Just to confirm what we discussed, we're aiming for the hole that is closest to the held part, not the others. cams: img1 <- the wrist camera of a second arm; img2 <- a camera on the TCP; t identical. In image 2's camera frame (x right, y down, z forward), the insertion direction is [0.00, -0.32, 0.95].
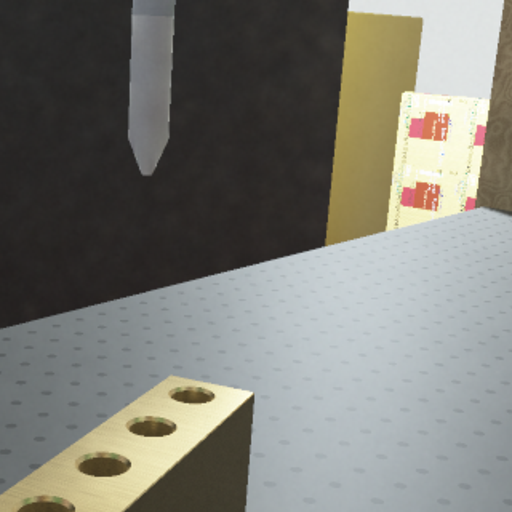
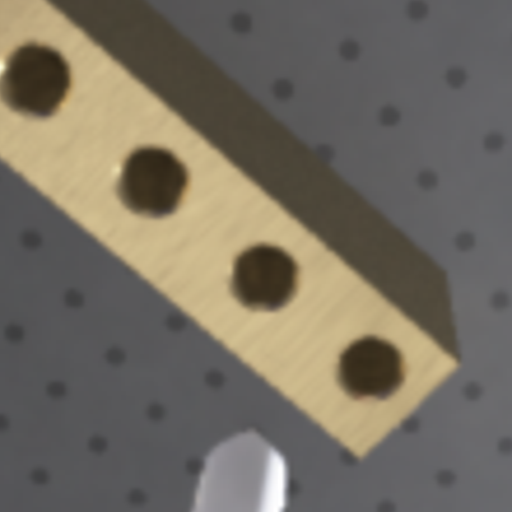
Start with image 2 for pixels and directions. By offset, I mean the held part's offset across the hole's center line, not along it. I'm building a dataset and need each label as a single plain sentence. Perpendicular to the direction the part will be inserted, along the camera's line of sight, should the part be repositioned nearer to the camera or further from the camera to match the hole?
It should be repositioned further from the camera.
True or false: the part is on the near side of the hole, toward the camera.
True
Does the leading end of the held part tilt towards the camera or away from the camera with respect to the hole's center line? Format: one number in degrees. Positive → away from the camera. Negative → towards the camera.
0
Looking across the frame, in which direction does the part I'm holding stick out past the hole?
To the right.
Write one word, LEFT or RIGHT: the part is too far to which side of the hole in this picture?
RIGHT
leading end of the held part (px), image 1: [146, 174]
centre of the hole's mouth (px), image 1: [151, 426]
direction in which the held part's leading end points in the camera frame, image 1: [-0.05, 0.95, 0.29]
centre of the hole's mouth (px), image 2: [263, 277]
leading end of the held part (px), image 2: [251, 438]
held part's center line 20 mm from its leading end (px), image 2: [238, 501]
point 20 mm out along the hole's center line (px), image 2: [255, 309]
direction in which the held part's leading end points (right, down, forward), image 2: [0.00, -0.32, 0.95]
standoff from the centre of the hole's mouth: 87 mm
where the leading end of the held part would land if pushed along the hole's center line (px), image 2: [285, 263]
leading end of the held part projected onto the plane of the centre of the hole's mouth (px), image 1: [136, 421]
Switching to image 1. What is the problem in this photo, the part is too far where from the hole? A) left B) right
A
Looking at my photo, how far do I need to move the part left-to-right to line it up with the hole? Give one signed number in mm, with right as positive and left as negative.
+5 mm
